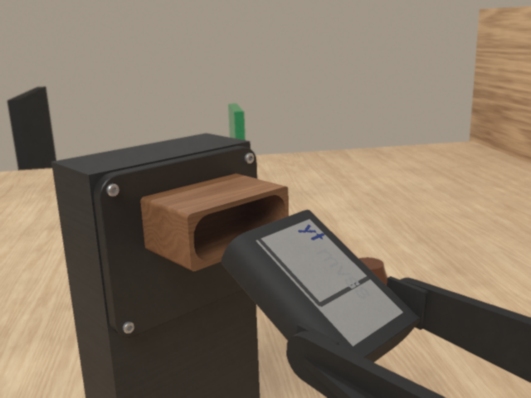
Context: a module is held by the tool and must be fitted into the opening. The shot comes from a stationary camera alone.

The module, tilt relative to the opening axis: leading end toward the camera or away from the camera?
toward
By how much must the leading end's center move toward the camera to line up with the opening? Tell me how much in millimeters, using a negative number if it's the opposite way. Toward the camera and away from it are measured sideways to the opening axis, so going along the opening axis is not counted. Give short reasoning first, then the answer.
Leading end at (267, 236), opening at (242, 226)
Gap along the axis ≈ 12.4 mm
Pushed straight in, it lands at (246, 228)
Its miss has a component of 4.6 px away from the camera
Scale that way ≈ 1.8 px/mm
Offset = 4.6 / 1.8 = 2.6 mm
Final answer: +2.6
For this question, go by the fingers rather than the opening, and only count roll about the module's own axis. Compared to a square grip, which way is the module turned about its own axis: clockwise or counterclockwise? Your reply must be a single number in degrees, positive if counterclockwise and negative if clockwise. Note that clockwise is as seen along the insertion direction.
-1
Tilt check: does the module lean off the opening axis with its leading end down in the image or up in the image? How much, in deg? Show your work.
Leading end at (267, 236)
50 mm back along its center line: (358, 332)
If it were straight, that would be at (373, 273)
The difference has a component of 63.6 px down in the image
At about 2.99 px/mm, that's 63.6 / 2.99 = 21.3 mm
Its tail end leans asin(21.3 / 50) = 25° that way, so its leading end points up in the image
Final answer: up, 25°
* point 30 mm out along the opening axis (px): (296, 245)
